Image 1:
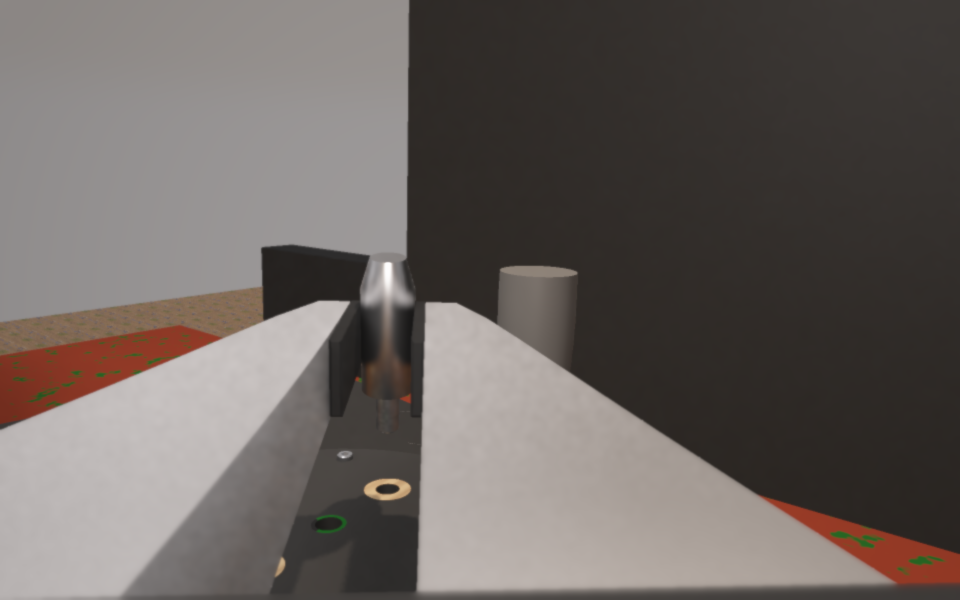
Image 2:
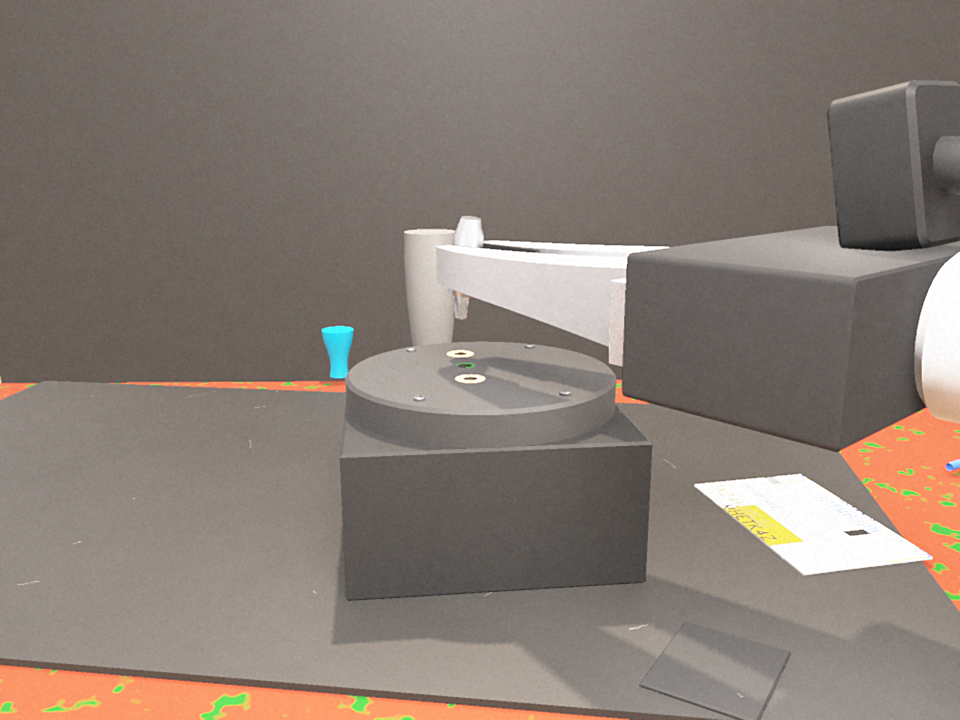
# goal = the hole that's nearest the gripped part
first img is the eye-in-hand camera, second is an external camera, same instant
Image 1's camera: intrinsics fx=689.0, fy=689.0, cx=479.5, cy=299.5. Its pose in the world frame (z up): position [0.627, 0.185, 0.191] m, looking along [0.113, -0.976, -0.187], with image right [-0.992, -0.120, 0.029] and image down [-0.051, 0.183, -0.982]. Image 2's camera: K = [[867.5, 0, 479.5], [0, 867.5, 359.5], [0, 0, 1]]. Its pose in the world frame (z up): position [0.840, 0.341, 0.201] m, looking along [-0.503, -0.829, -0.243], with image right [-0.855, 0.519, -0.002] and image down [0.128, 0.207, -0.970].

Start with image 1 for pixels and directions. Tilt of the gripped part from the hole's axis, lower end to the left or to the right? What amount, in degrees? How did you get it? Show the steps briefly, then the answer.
Lower end at (387, 429)
30 mm back along its center line: (387, 310)
If it were straight, that would be at (388, 303)
The difference has a component of 0.4 px to the left
At about 4.53 px/mm, that's 0.4 / 4.53 = 0.1 mm
Its tail end leans asin(0.1 / 30) = 0° that way
Answer: 0 deg
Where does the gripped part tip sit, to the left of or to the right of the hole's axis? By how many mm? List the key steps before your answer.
Lower end at (387, 429), hole at (387, 489)
Gap along the axis ≈ 15.0 mm
Pushed straight in, it lands at (387, 488)
Its miss has a component of 0.0 px to the right
Scale that way ≈ 4.23 px/mm
Offset = 0.0 / 4.23 = 0.0 mm
Answer: 0.0 mm
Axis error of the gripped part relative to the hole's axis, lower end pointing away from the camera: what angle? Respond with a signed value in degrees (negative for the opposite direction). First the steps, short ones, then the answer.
If it were straight, the gripped part would be seen about 69° from end-on
It's seen about 59° from end-on
Its tail end leans 69 - 59 = 10° nearer to the camera, so its lower end points further from the camera
Answer: +10
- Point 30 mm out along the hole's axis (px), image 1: (388, 367)
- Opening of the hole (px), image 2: (460, 353)
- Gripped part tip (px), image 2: (459, 318)
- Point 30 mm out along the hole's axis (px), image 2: (459, 282)
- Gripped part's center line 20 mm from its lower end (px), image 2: (465, 271)
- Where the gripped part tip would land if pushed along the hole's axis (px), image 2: (460, 353)
